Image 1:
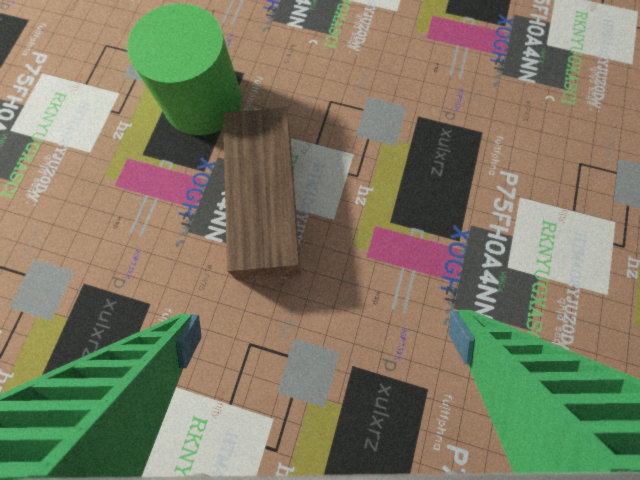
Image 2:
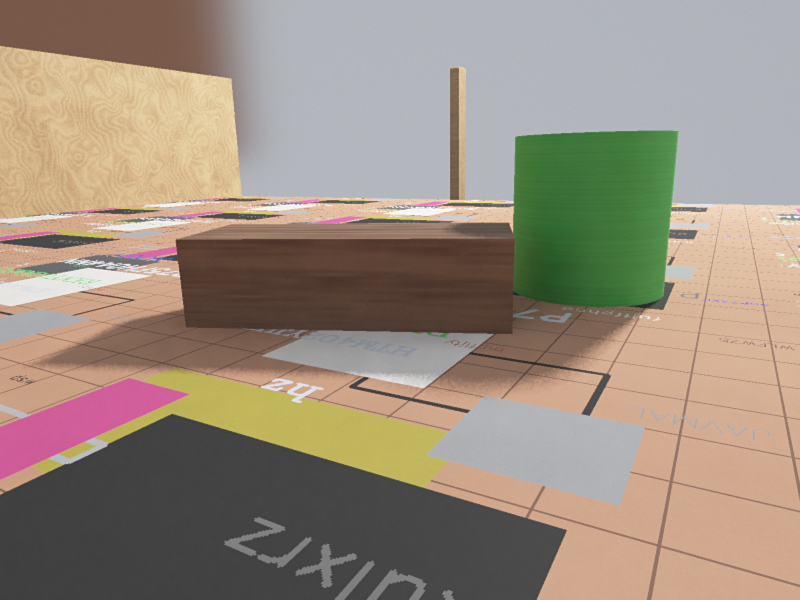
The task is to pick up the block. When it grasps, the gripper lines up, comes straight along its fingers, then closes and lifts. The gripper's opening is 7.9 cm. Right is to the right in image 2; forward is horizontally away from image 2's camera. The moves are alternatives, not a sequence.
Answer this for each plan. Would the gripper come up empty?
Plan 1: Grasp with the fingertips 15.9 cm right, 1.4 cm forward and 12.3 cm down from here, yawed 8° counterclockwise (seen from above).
Yes.
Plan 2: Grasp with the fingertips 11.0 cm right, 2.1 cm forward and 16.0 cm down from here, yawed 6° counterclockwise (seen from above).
No.
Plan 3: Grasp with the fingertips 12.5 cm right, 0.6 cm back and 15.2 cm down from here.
Yes.
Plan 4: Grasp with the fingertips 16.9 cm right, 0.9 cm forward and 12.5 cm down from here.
Yes.
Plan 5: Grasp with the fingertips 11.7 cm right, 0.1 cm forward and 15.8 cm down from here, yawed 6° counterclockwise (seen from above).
Yes.
